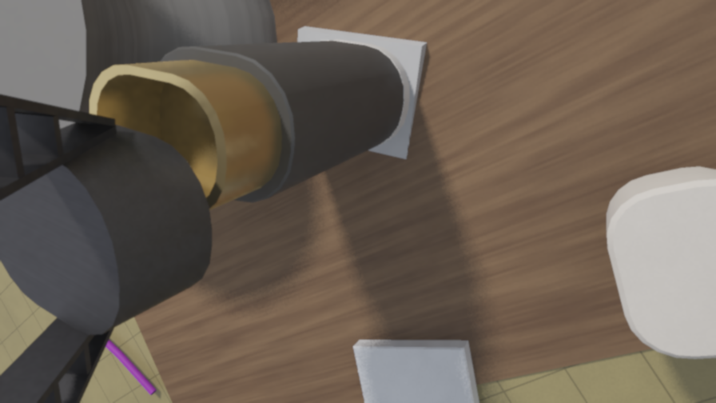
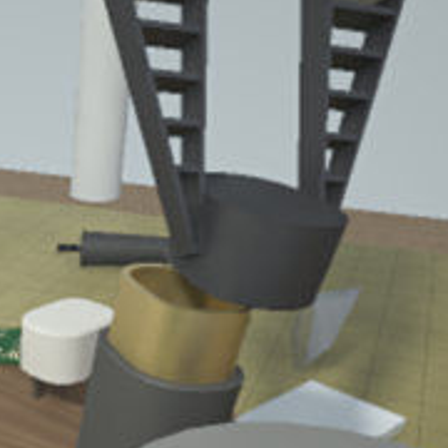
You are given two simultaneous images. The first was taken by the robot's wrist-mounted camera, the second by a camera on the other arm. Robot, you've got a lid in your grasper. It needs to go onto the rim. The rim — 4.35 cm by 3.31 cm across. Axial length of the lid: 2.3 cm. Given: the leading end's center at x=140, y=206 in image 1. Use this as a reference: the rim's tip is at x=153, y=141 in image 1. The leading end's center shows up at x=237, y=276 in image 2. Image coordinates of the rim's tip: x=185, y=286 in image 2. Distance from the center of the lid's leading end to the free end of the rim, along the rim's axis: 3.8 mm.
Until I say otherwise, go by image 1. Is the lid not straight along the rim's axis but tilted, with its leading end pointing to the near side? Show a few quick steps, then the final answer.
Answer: If it were straight, the lid would be seen about 54° from end-on
It's seen about 57° from end-on
Its tail end leans 57 - 54 = 3° to the far side, so its leading end points to the near side
Final answer: Yes
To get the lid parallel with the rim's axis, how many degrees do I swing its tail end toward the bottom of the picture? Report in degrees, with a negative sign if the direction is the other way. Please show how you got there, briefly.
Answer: Leading end at x=140, y=206
20 mm back along its center line: x=57, y=233
If it were straight, that would be at x=62, y=235
The difference has a component of 3.1 px toward the top of the picture
At about 4.86 px/mm, that's 3.1 / 4.86 = 0.6 mm
Its tail end leans asin(0.6 / 20) = 2° that way, so its leading end points toward the bottom of the picture
Final answer: 2
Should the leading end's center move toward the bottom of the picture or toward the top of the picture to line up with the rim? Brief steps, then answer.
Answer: Leading end at x=140, y=206, rim at x=153, y=141
Gap along the axis ≈ 3.8 mm
Pushed straight on, it lands at x=153, y=201
Its miss has a component of 57.7 px toward the bottom of the picture
Scale that way ≈ 4.22 px/mm
Offset = 57.7 / 4.22 = 13.7 mm
Final answer: Up
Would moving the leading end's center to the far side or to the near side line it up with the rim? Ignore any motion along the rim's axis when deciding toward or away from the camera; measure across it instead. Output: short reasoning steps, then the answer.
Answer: Image 1: leading end at x=140, y=206, rim at x=153, y=141
Image 2: leading end at x=237, y=276, rim at x=185, y=286
Let g be the gap along the axis, d the offset away from image 1's camera, and s the offset downward in image 1
s ≈ 13.7 mm
In image 1 it looks 7.3 mm out along the axis: 0.77 g + 0.64 d - 0.04 s = 7.3
In image 2 it looks 5.7 mm out along the axis: 0.96 g - 0.14 d + 0.23 s = 5.7
Solving: g = 3.8 mm, d = 7.7 mm
Final answer: Near side
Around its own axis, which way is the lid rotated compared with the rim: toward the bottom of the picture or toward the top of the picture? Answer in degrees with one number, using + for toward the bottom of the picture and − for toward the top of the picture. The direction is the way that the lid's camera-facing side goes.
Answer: 0
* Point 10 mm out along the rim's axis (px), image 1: x=117, y=150
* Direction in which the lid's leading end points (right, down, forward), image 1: [0.51, -0.27, 0.81]
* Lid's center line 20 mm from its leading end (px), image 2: x=261, y=207
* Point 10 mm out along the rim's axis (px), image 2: x=194, y=252
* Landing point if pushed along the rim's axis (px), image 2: x=233, y=288
